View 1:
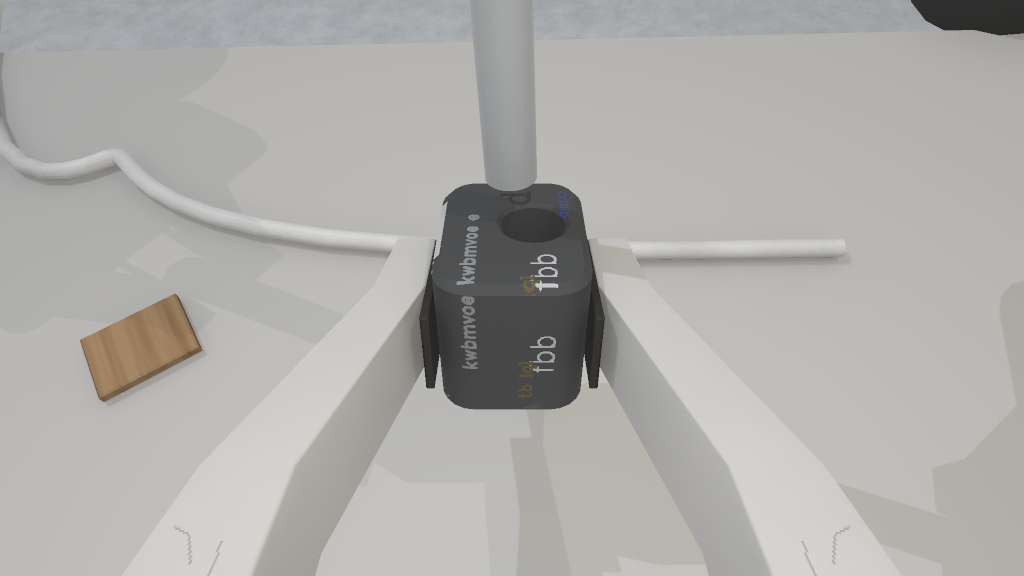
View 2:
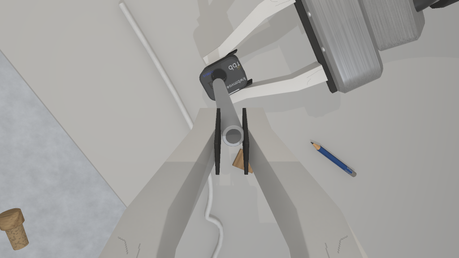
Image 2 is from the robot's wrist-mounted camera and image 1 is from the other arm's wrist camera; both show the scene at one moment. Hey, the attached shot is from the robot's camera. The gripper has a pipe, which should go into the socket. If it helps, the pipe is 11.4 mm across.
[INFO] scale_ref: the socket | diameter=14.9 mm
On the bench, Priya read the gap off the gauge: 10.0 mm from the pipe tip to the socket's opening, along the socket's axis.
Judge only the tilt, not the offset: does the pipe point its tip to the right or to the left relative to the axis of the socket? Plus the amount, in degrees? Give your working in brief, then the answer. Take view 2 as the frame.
Tip at [218, 84]
50 mm back along its center line: [221, 96]
If it were straight, that would be at [215, 95]
The difference has a component of 6.0 px to the right
At about 1.25 px/mm, that's 6.0 / 1.25 = 4.8 mm
Its back end leans asin(4.8 / 50) = 6° that way, so its tip points to the left
Final answer: 6° left

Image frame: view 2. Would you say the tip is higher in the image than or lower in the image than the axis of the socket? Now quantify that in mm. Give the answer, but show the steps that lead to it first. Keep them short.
Tip at [218, 84], socket at [218, 76]
Gap along the axis ≈ 10.0 mm
Pushed straight in, it lands at [218, 82]
Its miss has a component of 5.7 px toward the bottom of the picture
Scale that way ≈ 1.0 px/mm
Offset = 5.7 / 1.0 = 5.7 mm
Final answer: 5.7 mm lower

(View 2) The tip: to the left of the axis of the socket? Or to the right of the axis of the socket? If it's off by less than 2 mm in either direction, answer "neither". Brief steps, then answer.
Tip at [218, 84], socket at [218, 76]
Gap along the axis ≈ 10.0 mm
Pushed straight in, it lands at [218, 82]
Its miss has a component of 0.1 px to the left
Scale that way ≈ 1.0 px/mm
Offset = 0.1 / 1.0 = 0.1 mm
Final answer: neither
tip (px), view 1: [511, 176]
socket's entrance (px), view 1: [533, 221]
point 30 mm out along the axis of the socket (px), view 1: [536, 91]
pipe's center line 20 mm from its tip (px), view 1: [506, 89]
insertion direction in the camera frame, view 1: [0.00, 0.78, 0.63]
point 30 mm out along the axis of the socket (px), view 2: [217, 82]
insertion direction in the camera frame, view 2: [0.00, -0.34, 0.94]
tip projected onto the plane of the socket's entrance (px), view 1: [511, 215]
